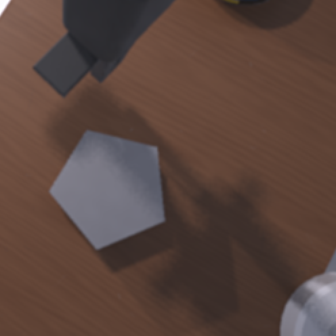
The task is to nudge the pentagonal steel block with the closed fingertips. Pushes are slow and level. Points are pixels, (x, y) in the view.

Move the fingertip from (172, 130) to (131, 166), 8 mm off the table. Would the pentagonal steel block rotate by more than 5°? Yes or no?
No
